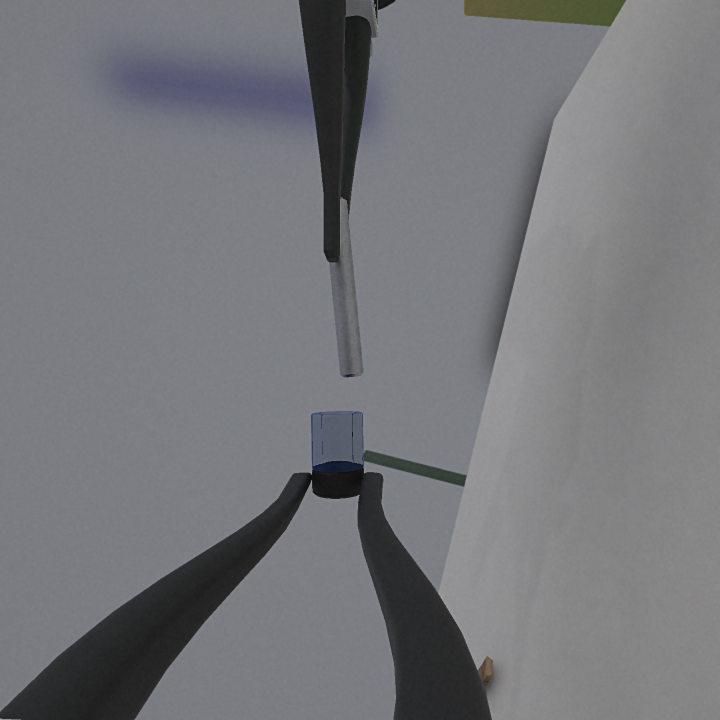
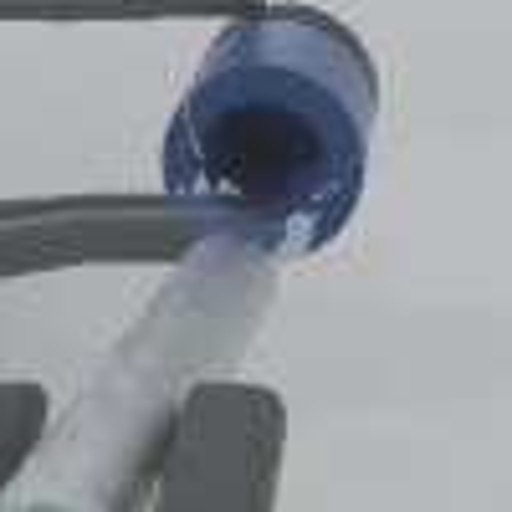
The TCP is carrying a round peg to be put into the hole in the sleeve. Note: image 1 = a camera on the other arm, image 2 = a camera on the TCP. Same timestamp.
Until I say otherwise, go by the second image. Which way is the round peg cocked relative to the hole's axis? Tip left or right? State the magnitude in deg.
5° right
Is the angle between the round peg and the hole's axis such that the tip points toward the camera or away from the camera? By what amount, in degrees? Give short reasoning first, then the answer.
If it were straight, the round peg would be seen about 20° from end-on
It's seen about 18° from end-on
Its tail end leans 20 - 18 = 2° toward the camera, so its tip points away from the camera
Answer: 2° away
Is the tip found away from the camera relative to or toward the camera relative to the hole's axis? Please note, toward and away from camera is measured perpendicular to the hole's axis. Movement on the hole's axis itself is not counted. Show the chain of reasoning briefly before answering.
The second image: tip at (229, 278), hole at (261, 166)
The first image: tip at (352, 376), hole at (336, 412)
Let g be the gap along the axis, d the offset away from the second image's camera, and s the offset to the right in the second image
s ≈ 0.4 mm
In the second image it looks 8.3 mm out along the axis: 0.29 g + 0.96 d = 8.3
In the first image it looks 10.8 mm out along the axis: 1.0 g - 0.04 d + 0.06 s = 10.8
Solving: g = 11.0 mm, d = 5.3 mm
Answer: Away
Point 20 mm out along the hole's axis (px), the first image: (335, 347)
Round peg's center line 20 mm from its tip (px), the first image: (345, 310)
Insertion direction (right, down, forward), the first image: [0.02, 1.00, -0.04]
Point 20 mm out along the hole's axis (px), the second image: (234, 246)
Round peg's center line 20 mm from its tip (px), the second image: (175, 359)
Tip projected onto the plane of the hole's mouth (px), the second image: (245, 232)
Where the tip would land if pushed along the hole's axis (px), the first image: (353, 413)
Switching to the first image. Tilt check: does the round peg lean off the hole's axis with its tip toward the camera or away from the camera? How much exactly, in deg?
3° away
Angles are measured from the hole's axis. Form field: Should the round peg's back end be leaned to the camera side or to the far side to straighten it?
The back end should be leaned 3° to the far side.
